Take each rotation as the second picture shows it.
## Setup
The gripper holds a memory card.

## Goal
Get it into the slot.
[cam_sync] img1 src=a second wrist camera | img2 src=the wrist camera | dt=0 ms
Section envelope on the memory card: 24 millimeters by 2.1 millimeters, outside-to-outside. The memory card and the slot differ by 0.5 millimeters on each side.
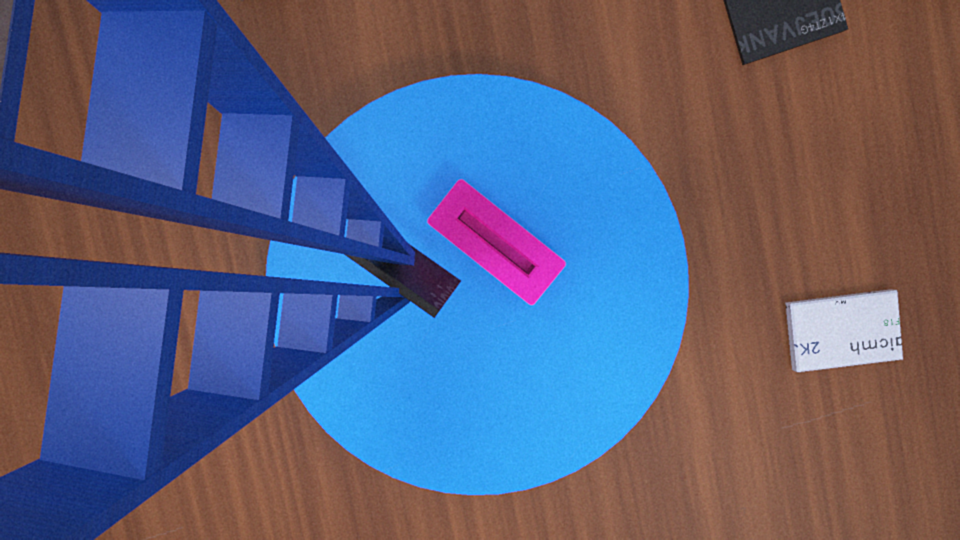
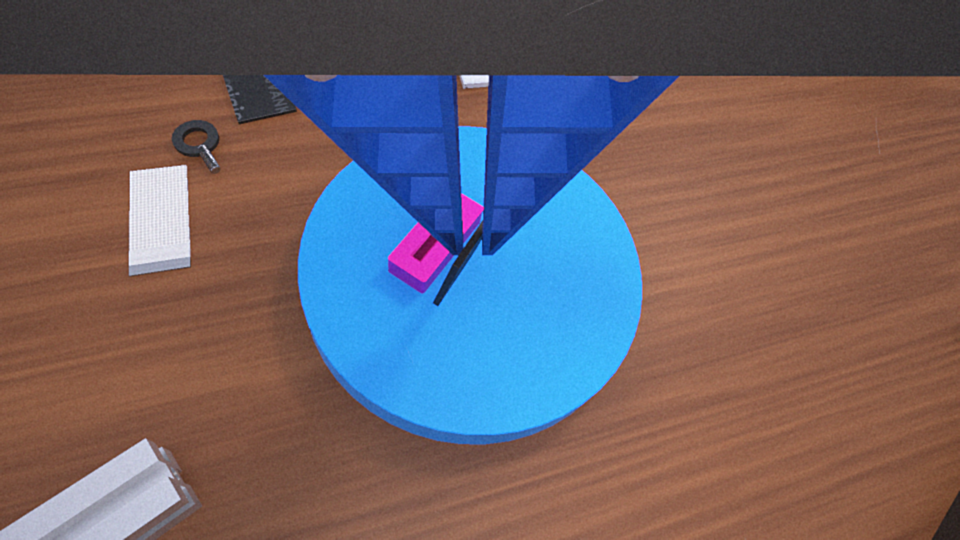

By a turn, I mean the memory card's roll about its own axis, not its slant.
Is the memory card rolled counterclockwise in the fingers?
no

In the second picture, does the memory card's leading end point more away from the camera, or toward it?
away

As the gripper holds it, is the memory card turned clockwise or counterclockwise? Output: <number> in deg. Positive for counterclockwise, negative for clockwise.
-30
